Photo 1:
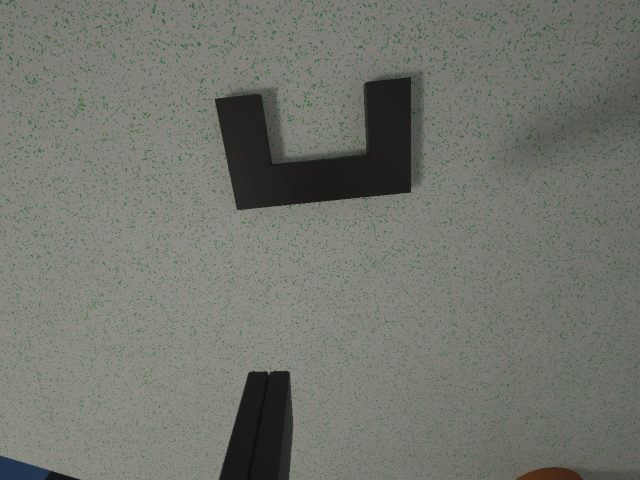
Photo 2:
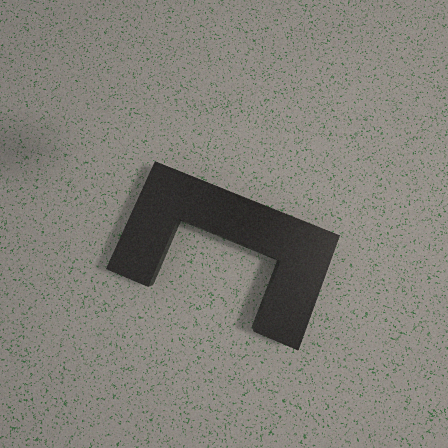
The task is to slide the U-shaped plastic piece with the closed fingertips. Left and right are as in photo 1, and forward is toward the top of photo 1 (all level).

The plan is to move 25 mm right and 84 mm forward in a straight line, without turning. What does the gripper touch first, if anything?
Nothing
